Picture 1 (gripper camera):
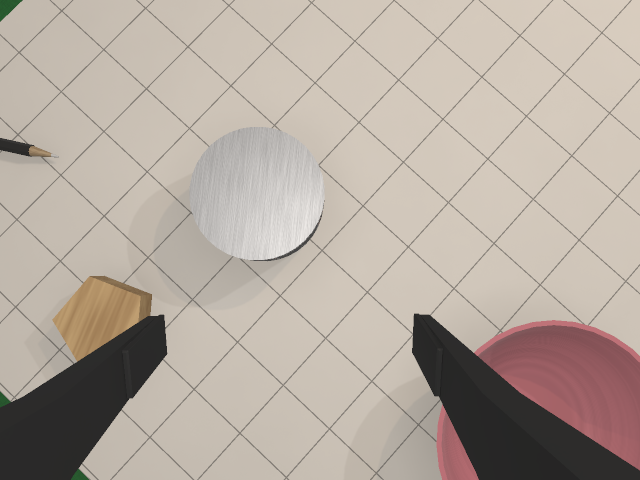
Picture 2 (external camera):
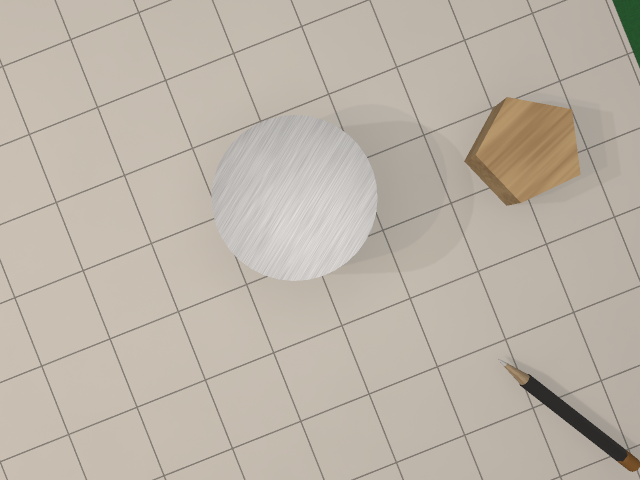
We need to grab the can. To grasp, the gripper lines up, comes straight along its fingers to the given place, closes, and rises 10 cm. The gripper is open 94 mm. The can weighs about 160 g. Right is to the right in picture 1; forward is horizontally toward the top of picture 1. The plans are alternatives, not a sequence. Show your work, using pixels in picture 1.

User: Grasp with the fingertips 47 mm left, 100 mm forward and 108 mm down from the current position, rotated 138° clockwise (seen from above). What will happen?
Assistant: Open fingertips: [177, 201] and [284, 110]
Their height above the table: 20 mm
Way in: clear.
The fingers overlap it by 16 mm from their tips.
They meet a corner or a slope.
That's too steep for friction to hold.
Answer: It slips out as the fingers close.

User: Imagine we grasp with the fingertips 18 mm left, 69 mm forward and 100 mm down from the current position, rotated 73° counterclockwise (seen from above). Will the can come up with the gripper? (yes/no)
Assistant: Open fingertips: [250, 269] and [293, 131]
Their height above the table: 28 mm
Way in: clear.
The fingers overlap it by 10 mm from their tips.
Width at the pads: 84 mm
Once gripped, the pads press on it about 5° from head-on.
Weight: about 160 g
Center of mass: [260, 197]
The pads can hold that.
Answer: yes

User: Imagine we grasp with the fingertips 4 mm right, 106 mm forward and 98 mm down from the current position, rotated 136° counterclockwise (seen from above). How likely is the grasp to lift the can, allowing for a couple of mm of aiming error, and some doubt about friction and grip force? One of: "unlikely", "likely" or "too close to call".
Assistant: Open fingertips: [254, 94] and [360, 192]
Their height above the table: 30 mm
Way in: clear.
The fingers overlap it by 4 mm from their tips.
They meet a corner or a slope.
That's too steep for friction to hold.
Answer: unlikely

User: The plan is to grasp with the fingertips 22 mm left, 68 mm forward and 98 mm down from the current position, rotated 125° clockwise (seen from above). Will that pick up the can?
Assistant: Open fingertips: [222, 260] and [308, 142]
Their height above the table: 30 mm
Way in: clear.
The fingers overlap it by 7 mm from their tips.
Width at the pads: 84 mm
Once gripped, the pads press on it head-on.
Weight: about 160 g
Center of mass: [260, 197]
The pads can hold that.
Answer: Yes.

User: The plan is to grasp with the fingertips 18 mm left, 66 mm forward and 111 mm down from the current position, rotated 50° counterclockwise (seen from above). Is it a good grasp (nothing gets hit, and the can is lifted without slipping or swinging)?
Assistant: Open fingertips: [227, 260] and [318, 155]
Their height above the table: 16 mm
Way in: clear.
The fingers overlap it by 21 mm from their tips.
Width at the pads: 84 mm
Once gripped, the pads press on it head-on.
Weight: about 160 g
Center of mass: [260, 197]
The pads can hold that.
Answer: Yes
